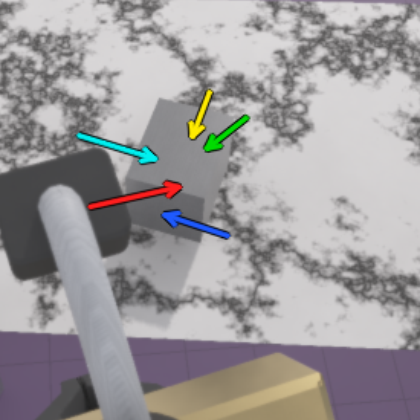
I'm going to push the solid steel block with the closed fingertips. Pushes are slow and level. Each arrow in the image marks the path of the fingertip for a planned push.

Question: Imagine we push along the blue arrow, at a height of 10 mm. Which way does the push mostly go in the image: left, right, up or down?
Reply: left

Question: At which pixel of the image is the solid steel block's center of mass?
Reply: [179, 170]

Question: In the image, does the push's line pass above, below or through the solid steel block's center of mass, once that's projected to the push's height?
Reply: Below it

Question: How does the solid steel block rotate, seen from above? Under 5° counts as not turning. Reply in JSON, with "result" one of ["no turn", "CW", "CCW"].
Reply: {"result": "CW"}
